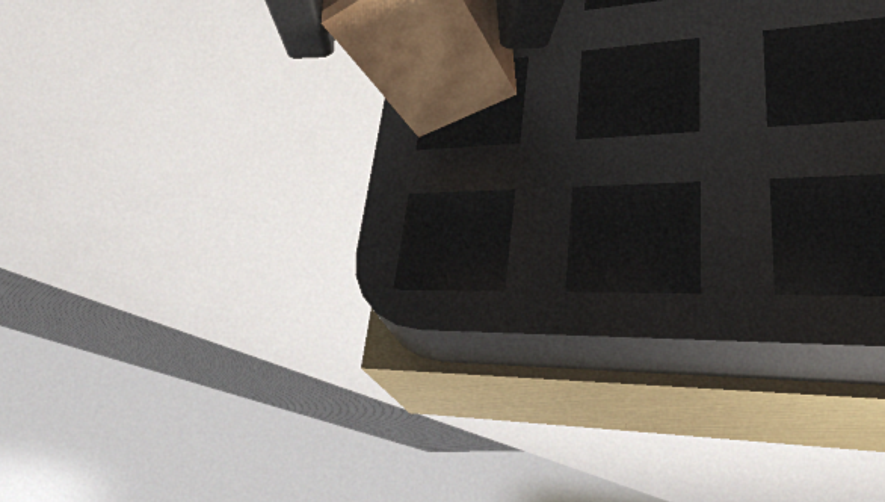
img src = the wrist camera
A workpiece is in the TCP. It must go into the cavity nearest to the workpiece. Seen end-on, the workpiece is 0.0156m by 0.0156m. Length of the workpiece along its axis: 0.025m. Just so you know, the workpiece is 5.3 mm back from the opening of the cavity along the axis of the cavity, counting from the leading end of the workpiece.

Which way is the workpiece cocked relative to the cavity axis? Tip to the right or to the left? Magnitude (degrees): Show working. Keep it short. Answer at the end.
Tip at x=465, y=78
10 mm back along its center line: x=433, y=28
If it were straight, that would be at x=452, y=21
The difference has a component of 20.9 px to the left
At about 7.61 px/mm, that's 20.9 / 7.61 = 2.7 mm
Its back end leans asin(2.7 / 10) = 16° that way, so its tip points to the right
Answer: Right, 16°
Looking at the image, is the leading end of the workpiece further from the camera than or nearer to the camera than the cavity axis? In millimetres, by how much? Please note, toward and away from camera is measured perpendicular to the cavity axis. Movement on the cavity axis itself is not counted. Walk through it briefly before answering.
Tip at x=465, y=78, cavity at x=472, y=103
Gap along the axis ≈ 5.3 mm
Pushed straight in, it lands at x=471, y=103
Its miss has a component of 0.2 px further from the camera
Scale that way ≈ 4.95 px/mm
Offset = 0.2 / 4.95 = 0.0 mm
Answer: 0.0 mm
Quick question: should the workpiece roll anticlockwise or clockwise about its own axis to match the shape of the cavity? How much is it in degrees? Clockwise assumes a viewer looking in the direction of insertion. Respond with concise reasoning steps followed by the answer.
Across its tip, its midline runs from x=424, y=97 to x=509, y=57
Matched to the cavity, that would run from x=424, y=91 to x=509, y=63
So it's rolled about 9° anticlockwise
Answer: Clockwise, 9°
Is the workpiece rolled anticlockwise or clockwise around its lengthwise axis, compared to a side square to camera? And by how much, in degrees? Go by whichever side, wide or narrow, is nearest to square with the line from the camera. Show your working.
Across its tip, its midline runs from x=424, y=97 to x=509, y=57
Square to the camera, that would run from x=427, y=109 to x=505, y=44
So it's rolled about 22° clockwise
Answer: Clockwise, 22°
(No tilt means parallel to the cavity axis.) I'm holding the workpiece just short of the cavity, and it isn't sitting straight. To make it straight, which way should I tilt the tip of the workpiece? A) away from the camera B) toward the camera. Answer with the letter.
A
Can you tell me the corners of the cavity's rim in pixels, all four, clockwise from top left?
x=428, y=67, x=528, y=56, x=520, y=143, x=415, y=150
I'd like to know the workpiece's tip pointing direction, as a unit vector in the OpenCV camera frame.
[0.54, 0.28, 0.80]
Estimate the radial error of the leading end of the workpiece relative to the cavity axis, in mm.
0.1 mm
